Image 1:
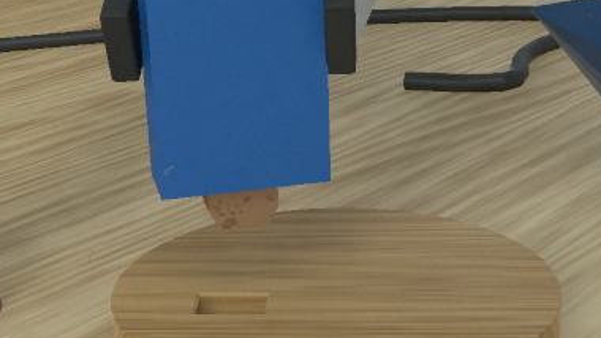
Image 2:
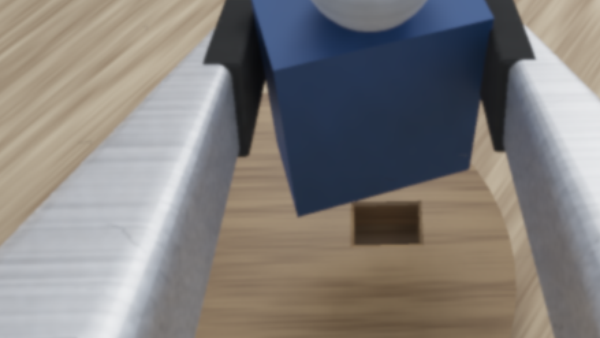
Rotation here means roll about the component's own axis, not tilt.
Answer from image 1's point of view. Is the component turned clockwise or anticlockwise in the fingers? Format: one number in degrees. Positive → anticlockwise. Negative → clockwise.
16

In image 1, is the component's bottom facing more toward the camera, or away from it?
Away
